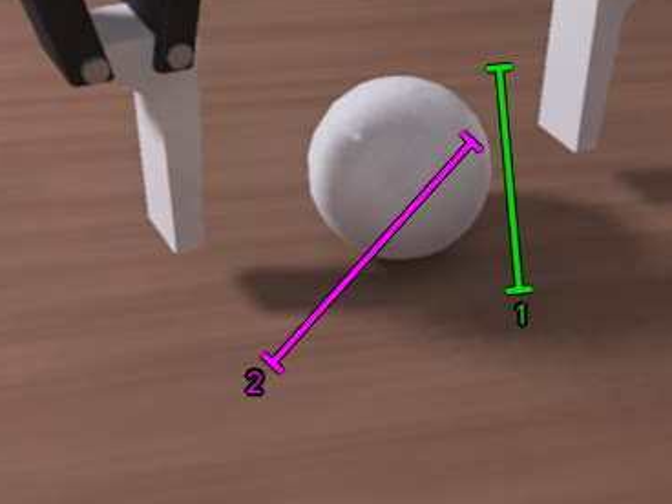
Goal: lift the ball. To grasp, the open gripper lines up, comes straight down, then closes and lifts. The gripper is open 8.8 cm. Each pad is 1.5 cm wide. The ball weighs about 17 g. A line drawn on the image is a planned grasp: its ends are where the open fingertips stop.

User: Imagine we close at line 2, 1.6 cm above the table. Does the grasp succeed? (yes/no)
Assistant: yes
